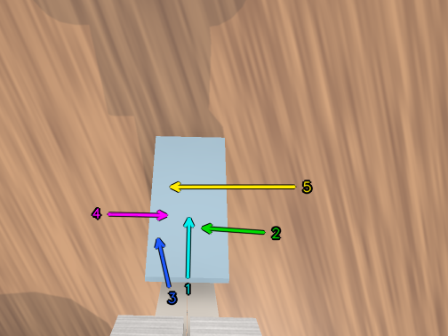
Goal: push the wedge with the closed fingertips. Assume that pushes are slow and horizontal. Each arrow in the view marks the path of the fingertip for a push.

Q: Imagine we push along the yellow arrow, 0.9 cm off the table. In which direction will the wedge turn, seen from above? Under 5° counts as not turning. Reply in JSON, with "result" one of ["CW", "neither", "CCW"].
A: {"result": "CCW"}

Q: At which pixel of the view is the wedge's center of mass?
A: (188, 214)

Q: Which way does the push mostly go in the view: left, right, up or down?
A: left

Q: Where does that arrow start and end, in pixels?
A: From (294, 186) to (171, 186)
